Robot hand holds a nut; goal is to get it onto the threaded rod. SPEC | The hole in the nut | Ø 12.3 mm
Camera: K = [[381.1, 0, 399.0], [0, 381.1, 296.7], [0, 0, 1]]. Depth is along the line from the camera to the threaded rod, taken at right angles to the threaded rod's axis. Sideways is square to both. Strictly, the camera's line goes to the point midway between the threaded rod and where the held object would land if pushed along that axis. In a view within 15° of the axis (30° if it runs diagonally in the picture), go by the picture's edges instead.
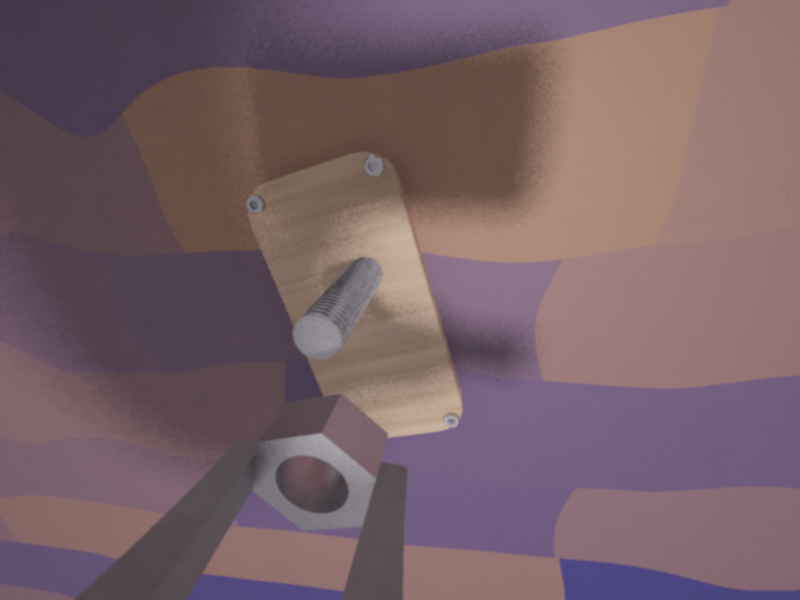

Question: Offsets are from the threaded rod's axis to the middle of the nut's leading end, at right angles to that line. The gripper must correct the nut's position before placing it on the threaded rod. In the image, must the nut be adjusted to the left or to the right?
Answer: To the left

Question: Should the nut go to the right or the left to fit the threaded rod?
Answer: It should go to the left.

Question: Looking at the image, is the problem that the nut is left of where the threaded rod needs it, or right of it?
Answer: It's right of it.

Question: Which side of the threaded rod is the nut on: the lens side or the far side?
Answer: the far side

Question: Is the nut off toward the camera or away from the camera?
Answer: away from the camera
